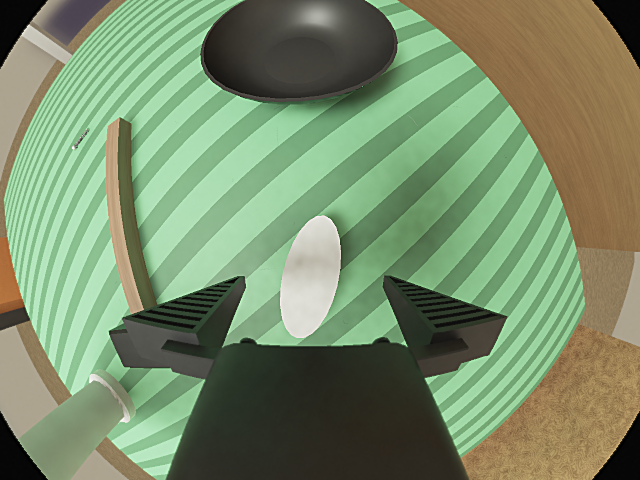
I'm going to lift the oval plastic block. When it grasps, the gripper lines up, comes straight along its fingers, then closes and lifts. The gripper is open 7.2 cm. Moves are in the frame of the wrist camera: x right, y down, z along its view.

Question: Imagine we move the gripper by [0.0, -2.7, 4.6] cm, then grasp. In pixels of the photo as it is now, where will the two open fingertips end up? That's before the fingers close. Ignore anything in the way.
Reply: [265, 232] and [365, 232]

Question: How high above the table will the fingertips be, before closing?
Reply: 2.1 cm

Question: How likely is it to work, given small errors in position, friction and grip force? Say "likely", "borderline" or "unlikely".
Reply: borderline
